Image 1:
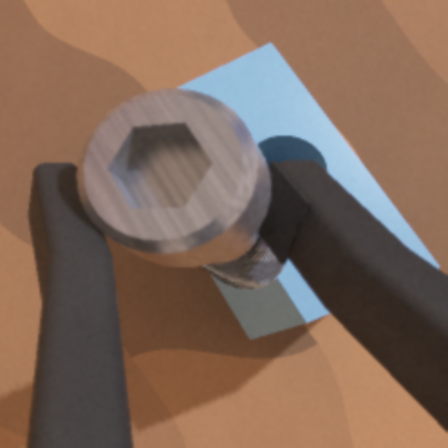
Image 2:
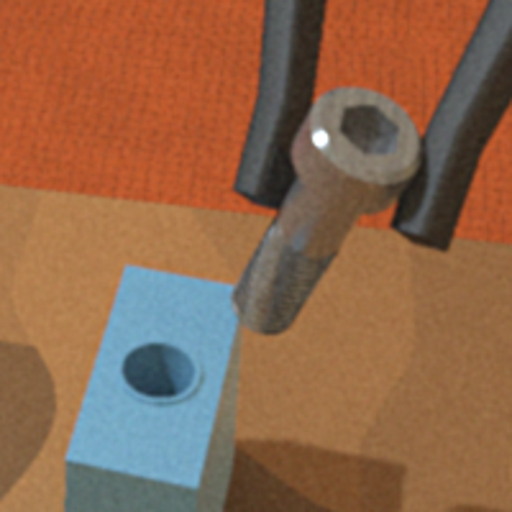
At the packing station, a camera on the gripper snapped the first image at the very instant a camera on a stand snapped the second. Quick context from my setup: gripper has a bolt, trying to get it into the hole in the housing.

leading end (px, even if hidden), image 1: [246, 254]
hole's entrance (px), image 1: [286, 168]
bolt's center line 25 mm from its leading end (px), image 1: [228, 236]
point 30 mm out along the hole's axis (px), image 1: [315, 135]
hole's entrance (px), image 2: [158, 370]
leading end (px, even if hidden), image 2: [262, 307]
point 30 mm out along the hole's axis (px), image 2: [161, 295]
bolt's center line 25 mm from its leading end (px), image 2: [290, 260]
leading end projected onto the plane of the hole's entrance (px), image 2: [259, 341]
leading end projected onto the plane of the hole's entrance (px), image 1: [236, 262]
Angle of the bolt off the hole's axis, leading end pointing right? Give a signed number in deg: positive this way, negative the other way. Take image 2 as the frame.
-15
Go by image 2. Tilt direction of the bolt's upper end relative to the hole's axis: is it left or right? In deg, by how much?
15° right
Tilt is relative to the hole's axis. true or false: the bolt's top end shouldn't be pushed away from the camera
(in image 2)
false
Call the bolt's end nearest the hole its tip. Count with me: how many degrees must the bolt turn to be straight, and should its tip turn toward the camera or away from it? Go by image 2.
11 degrees, toward the camera.
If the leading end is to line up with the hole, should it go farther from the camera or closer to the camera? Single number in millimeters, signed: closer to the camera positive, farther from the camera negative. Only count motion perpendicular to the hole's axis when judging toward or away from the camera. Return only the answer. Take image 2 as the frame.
15.1
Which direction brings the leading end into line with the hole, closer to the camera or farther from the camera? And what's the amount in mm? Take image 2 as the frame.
15.1 mm closer
